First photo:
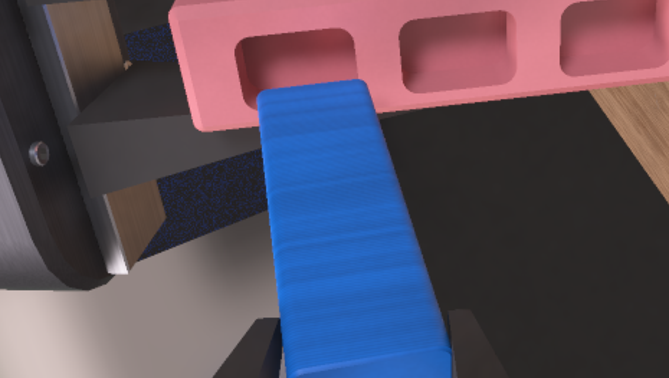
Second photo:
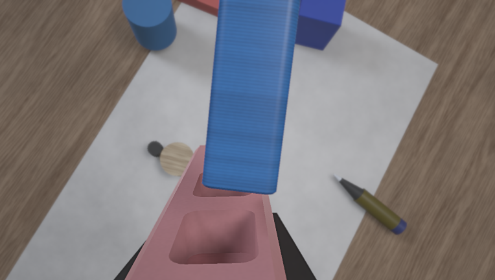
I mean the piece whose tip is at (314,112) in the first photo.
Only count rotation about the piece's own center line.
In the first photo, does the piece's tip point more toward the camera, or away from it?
away
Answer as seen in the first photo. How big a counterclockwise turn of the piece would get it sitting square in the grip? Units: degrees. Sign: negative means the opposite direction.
1.1
